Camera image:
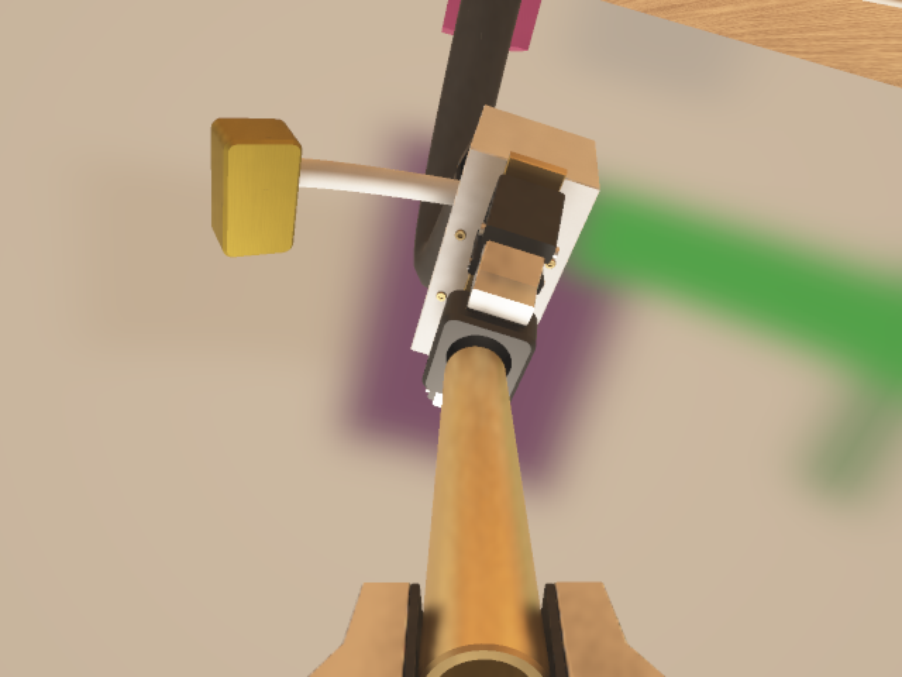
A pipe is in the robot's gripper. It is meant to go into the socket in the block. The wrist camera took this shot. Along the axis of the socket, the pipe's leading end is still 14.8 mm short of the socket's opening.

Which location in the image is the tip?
(474, 375)

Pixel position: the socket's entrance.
(478, 361)

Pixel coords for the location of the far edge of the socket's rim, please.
(474, 385)

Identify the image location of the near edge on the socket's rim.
(483, 335)

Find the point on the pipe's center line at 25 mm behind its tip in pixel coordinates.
(475, 408)

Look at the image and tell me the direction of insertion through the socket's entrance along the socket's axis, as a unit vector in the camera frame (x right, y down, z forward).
[0.15, -0.61, 0.78]

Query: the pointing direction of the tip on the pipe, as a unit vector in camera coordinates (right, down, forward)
[0.03, -0.35, 0.94]

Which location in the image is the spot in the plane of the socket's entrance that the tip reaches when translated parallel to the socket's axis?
(479, 348)

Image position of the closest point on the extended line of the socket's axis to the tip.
(473, 388)

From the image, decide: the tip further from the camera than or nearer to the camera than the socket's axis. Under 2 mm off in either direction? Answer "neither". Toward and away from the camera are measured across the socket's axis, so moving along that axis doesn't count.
nearer

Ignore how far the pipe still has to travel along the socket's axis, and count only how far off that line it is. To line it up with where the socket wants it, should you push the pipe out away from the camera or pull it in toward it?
Push out

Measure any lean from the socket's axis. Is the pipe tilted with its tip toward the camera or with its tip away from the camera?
It's tilted 18° with its tip away from the camera.

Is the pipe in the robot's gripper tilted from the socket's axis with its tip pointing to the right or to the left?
left

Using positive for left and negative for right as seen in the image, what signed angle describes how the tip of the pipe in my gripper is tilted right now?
5°

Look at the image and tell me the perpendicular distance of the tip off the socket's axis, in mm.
6.3

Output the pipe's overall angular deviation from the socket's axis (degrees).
19
